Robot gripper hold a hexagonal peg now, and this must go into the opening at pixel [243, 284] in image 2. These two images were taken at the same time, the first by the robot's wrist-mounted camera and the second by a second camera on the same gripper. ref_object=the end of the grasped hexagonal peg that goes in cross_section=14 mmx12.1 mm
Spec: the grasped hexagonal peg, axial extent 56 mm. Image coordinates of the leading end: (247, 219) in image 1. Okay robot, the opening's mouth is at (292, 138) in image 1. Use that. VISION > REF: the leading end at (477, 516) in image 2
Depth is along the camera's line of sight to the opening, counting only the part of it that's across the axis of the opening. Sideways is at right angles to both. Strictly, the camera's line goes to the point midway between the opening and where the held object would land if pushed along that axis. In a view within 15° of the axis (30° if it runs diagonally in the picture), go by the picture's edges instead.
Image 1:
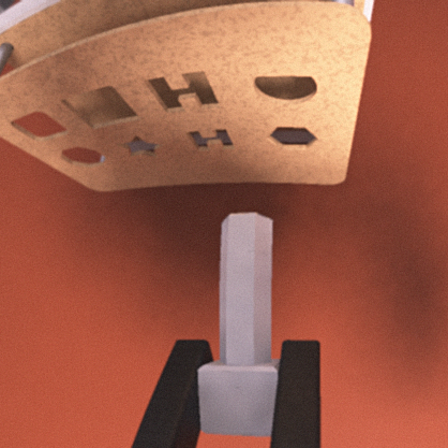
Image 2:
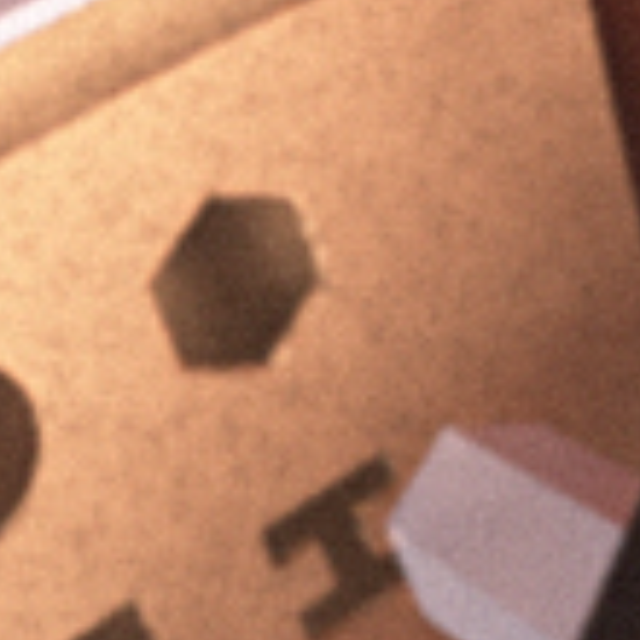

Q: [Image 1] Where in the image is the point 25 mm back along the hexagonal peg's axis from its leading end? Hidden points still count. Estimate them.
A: (244, 311)

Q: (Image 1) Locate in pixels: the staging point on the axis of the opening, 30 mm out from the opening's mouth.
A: (283, 239)

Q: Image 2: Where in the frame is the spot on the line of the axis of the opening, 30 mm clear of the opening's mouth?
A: (449, 423)

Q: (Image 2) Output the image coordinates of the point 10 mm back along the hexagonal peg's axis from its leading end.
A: (560, 568)

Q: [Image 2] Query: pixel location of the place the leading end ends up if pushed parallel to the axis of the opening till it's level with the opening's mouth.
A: (311, 396)

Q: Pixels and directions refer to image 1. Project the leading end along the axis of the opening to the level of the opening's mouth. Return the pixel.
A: (256, 142)

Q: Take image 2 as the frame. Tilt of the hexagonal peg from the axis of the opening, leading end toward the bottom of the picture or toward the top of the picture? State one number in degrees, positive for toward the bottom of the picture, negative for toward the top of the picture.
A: 1.7

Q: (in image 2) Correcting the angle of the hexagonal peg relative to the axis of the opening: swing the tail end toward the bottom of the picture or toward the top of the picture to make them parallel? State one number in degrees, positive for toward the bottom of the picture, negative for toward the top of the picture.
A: 1.7

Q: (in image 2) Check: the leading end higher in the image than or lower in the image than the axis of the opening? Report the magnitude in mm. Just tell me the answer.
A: 4 mm lower

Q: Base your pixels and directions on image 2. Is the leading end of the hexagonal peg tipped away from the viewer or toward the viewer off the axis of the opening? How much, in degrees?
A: 2.9° away

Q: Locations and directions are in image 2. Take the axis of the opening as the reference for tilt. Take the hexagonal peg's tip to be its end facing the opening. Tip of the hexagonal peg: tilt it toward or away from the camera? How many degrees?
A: Toward, 2.9°

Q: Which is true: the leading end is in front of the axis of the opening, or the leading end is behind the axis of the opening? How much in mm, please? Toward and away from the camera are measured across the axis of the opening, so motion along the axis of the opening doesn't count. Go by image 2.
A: 10 mm behind

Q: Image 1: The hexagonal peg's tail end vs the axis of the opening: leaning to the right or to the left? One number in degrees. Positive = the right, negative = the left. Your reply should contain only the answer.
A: 3.4

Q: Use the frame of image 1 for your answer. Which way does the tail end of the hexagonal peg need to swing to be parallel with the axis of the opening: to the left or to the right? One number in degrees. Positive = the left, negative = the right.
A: 3.4
